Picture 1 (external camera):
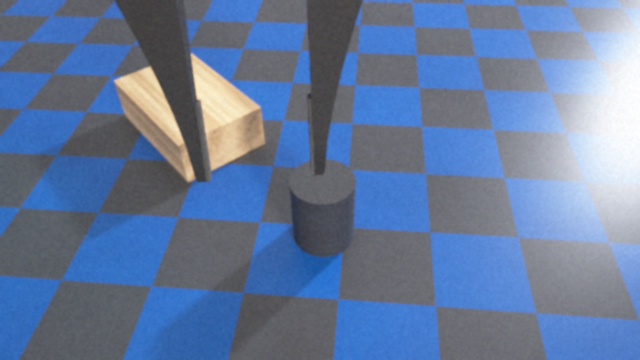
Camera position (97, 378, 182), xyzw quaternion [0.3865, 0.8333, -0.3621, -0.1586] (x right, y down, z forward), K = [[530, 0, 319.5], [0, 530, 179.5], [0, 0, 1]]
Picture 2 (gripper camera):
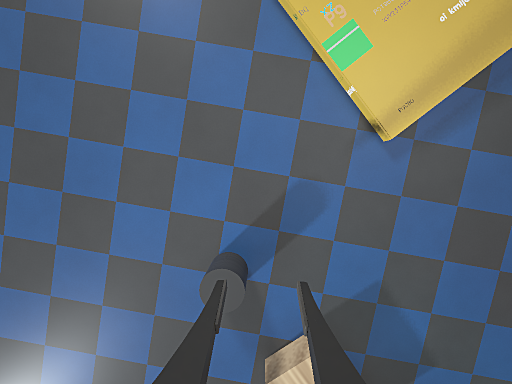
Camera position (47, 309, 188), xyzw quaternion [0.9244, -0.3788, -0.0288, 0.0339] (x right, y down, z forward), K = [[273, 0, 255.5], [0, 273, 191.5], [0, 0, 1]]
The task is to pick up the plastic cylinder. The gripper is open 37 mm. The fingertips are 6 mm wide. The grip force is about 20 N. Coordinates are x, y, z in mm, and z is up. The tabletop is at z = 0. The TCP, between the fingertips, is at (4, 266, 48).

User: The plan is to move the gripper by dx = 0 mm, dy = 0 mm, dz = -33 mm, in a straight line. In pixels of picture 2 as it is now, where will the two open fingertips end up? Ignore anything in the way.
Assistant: (233, 262) and (290, 263)

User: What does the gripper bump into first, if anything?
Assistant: The plastic cylinder

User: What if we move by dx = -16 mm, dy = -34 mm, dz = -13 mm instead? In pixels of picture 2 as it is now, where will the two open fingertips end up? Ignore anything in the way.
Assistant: (252, 332) and (315, 334)

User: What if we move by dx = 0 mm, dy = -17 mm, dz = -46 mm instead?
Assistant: (252, 273) and (305, 274)
